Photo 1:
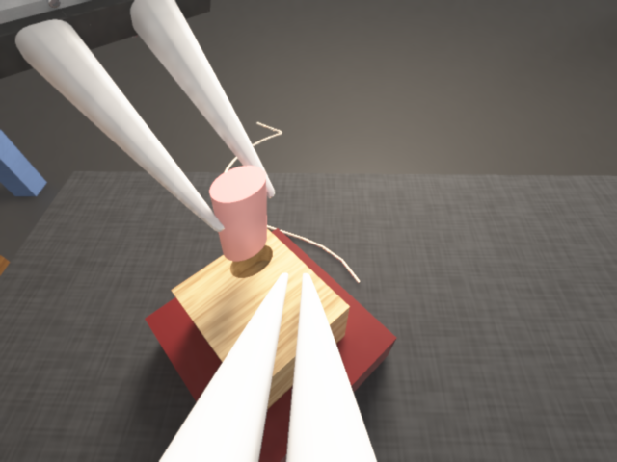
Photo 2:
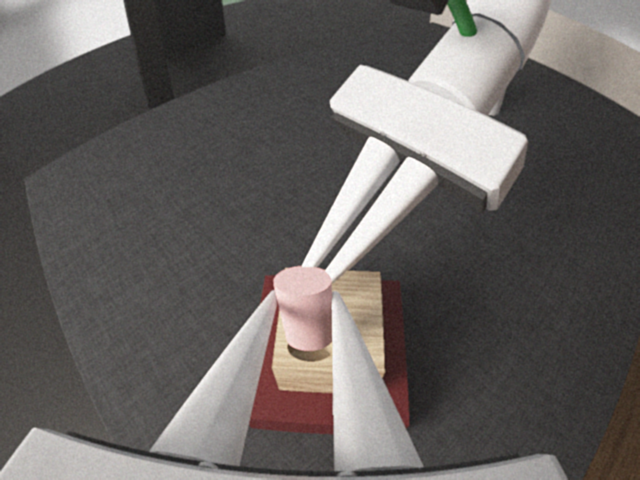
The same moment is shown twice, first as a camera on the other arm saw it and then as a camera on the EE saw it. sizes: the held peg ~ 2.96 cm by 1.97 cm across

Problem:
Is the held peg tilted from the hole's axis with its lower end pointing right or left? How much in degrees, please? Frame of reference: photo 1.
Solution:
left, 5 deg
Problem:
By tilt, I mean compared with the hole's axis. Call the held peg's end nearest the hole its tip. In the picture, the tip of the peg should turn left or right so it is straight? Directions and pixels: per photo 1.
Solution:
right
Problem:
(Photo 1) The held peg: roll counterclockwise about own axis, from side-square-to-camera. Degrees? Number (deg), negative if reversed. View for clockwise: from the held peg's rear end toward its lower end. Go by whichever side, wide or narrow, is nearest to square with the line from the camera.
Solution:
32
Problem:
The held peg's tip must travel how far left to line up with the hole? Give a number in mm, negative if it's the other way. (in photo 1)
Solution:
-1
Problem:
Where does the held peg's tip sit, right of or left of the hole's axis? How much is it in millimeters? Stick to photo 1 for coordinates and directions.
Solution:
left, 1 mm
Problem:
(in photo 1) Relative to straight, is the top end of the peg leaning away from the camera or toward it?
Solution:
It leans 5 degrees toward the camera.
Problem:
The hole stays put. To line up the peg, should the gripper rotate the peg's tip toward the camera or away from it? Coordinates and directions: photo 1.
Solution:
Rotate the tip 5° toward the camera.
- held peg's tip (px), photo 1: (245, 243)
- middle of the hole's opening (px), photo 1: (251, 260)
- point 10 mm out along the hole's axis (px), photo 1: (249, 252)
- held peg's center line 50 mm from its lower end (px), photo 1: (239, 188)
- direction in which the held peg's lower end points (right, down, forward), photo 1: [-0.10, 0.59, 0.80]
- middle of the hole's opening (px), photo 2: (310, 347)
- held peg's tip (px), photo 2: (310, 337)
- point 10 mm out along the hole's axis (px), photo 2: (309, 341)
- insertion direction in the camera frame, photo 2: [0.00, 0.67, 0.75]
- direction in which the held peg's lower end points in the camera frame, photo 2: [0.05, 0.74, 0.67]
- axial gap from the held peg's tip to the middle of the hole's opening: 18 mm
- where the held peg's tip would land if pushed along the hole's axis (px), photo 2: (310, 349)
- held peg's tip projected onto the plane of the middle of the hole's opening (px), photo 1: (250, 260)
